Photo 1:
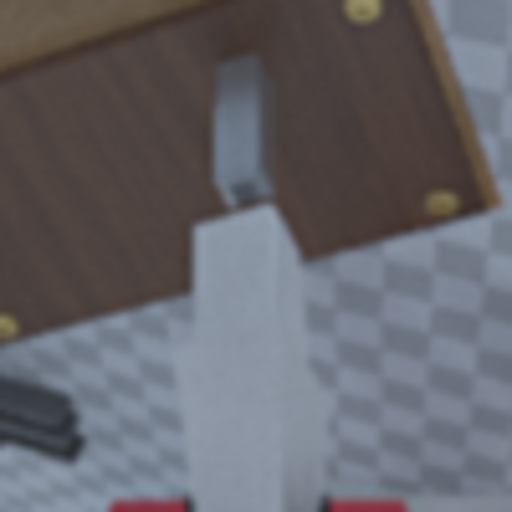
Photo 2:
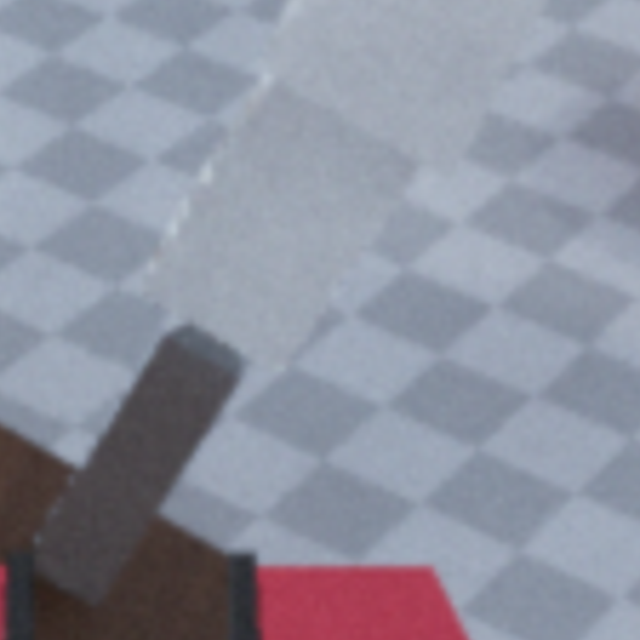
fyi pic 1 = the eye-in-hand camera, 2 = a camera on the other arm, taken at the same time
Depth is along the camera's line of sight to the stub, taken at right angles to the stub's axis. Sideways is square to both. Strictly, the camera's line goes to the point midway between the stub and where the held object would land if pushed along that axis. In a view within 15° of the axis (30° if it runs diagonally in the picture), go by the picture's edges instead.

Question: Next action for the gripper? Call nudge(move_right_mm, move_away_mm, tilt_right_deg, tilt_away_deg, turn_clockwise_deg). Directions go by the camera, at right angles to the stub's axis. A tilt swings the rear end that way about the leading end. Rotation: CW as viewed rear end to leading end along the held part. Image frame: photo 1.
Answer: nudge(-0.5, -3.5, -2, -1, 0)
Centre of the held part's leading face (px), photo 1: (247, 241)
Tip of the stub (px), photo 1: (244, 192)
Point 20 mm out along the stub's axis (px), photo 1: (242, 316)
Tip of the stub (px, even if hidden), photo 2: (223, 318)
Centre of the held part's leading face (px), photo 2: (229, 288)
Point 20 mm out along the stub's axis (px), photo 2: (370, 81)
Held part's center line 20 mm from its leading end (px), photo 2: (384, 52)
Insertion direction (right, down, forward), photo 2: [-0.40, 0.71, 0.57]
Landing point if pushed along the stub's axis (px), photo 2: (195, 342)
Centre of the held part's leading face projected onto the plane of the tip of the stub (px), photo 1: (248, 214)
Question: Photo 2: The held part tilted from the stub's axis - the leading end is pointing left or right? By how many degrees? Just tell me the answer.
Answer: Left, 1 deg
